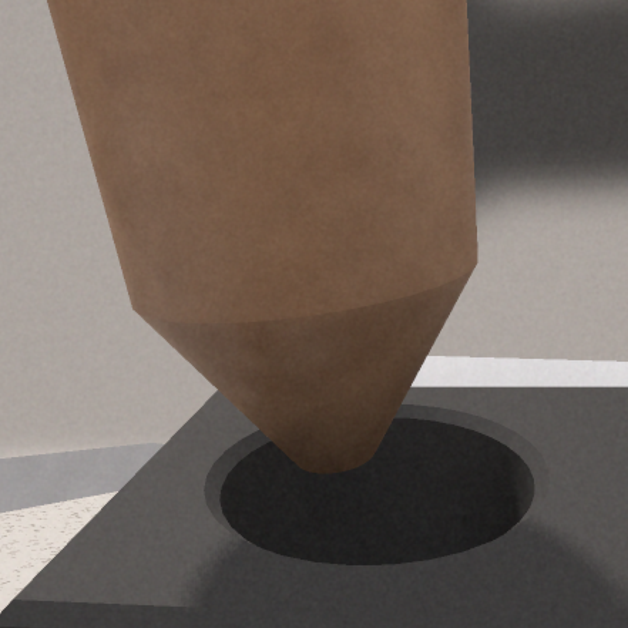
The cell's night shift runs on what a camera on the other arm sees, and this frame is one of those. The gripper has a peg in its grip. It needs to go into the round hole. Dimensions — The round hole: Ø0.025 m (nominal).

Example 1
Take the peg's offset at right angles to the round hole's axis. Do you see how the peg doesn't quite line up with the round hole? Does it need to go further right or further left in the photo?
It needs to go further right.
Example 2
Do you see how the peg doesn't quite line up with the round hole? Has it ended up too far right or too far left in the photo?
It's ended up too far left.
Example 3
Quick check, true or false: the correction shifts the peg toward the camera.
False
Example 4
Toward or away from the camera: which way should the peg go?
Away from the camera
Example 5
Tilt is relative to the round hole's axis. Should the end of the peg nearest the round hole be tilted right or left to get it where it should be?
left
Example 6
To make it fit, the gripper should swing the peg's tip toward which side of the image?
Left
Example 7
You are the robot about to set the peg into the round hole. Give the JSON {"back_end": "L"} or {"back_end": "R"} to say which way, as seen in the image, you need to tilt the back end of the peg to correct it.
{"back_end": "R"}
